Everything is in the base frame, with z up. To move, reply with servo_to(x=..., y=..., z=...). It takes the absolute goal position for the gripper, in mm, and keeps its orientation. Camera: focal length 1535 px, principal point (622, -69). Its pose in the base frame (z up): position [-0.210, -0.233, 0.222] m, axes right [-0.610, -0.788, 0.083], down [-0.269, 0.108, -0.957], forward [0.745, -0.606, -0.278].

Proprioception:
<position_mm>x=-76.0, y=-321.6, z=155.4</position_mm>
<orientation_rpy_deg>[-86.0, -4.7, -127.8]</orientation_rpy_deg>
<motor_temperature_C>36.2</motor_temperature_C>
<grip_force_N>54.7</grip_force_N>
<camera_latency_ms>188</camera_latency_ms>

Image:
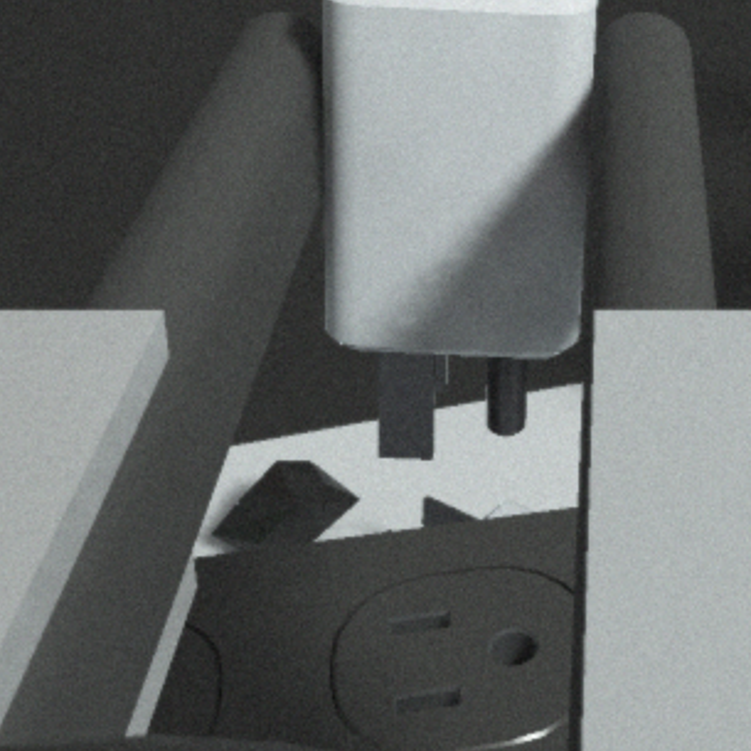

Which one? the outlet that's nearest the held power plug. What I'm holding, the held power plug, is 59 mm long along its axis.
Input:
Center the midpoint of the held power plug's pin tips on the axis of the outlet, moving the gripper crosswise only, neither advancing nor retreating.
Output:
servo_to(x=-80.0, y=-319.2, z=155.4)
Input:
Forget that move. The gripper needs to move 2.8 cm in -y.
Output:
servo_to(x=-76.0, y=-349.6, z=155.4)
